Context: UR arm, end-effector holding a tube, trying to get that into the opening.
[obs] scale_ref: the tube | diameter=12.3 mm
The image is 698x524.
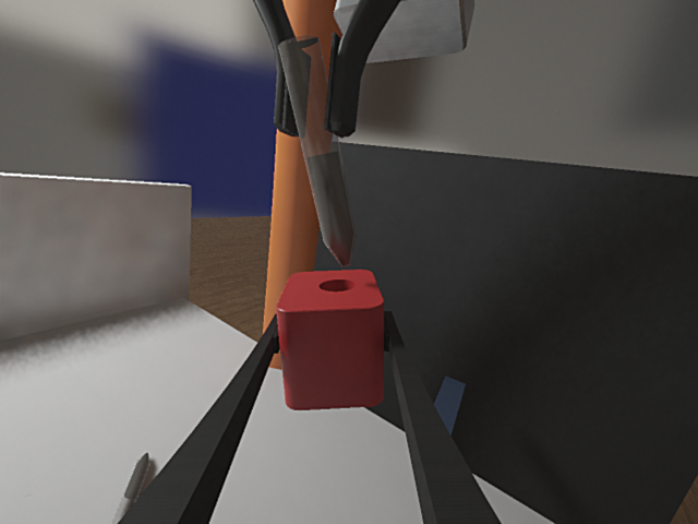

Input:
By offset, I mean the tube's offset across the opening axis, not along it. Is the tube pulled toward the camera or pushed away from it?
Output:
pushed

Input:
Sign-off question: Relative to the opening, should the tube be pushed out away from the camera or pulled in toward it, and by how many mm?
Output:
In toward the camera, 2.0 mm

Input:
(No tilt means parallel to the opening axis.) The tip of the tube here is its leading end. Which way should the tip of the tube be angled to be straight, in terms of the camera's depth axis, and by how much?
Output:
Toward the camera, 7°

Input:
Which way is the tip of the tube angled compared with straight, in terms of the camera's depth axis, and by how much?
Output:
Away from the camera, 7°

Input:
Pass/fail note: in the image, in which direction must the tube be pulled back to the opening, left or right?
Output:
Left

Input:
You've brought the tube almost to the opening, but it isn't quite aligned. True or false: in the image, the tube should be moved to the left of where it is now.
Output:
True

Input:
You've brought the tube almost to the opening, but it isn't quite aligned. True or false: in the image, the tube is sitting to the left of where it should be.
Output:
False

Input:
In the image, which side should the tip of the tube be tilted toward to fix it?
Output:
Left
